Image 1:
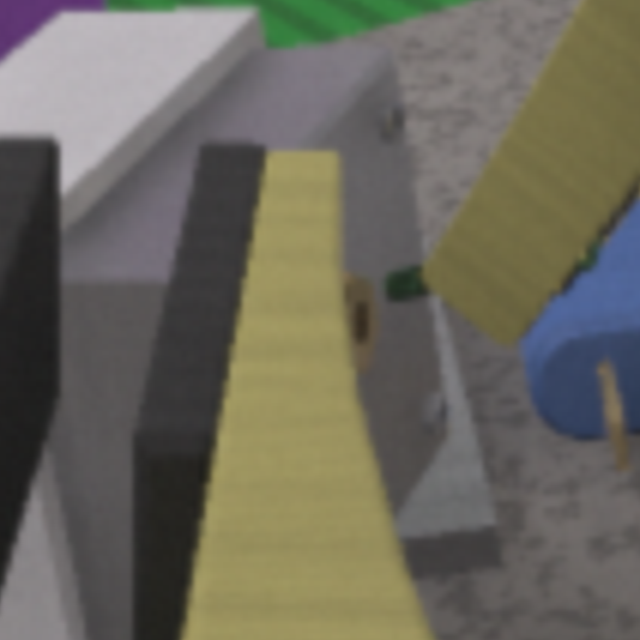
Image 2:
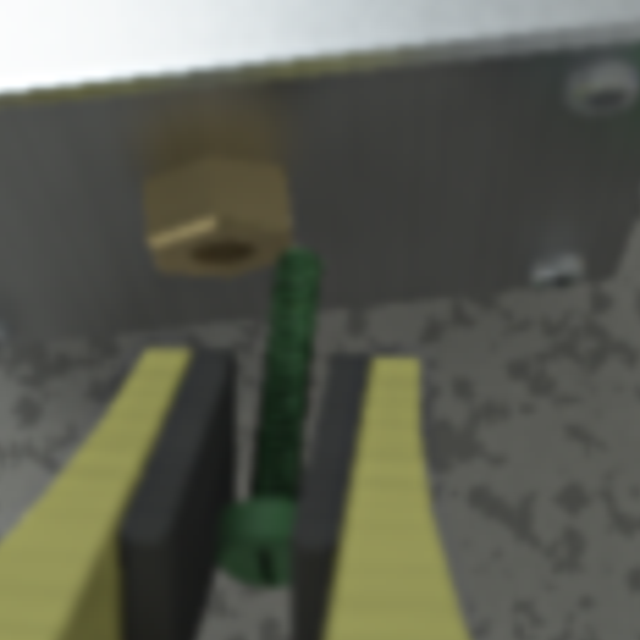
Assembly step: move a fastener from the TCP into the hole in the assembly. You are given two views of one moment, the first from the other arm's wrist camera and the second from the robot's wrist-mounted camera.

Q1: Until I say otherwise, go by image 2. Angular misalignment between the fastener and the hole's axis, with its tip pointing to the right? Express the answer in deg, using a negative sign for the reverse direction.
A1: 10
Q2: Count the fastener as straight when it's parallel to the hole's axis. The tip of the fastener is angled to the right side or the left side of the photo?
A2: It is angled to the right side.
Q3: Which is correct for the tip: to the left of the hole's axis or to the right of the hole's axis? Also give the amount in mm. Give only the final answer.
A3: Right, 4.6 mm
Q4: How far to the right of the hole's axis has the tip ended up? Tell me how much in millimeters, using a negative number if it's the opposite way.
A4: 4.6
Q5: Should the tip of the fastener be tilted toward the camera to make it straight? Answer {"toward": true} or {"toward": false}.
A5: {"toward": true}
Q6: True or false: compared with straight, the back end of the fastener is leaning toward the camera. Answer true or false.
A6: true
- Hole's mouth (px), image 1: (361, 323)
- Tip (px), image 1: (393, 287)
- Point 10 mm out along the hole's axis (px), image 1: (467, 326)
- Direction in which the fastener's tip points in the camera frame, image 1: [-0.76, 0.25, 0.60]
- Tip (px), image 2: (298, 261)
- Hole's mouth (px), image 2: (223, 253)
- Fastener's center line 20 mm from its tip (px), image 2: (268, 548)
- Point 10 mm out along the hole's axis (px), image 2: (237, 408)
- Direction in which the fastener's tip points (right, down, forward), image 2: [0.05, -0.79, 0.61]
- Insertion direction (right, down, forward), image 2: [-0.12, -0.94, 0.32]
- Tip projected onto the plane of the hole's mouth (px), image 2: (296, 237)
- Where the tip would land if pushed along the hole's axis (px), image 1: (376, 287)
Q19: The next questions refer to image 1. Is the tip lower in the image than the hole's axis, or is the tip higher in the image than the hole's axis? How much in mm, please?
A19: Higher, 3.2 mm
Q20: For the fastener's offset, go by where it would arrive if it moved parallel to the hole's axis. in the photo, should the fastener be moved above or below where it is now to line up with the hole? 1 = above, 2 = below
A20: 2
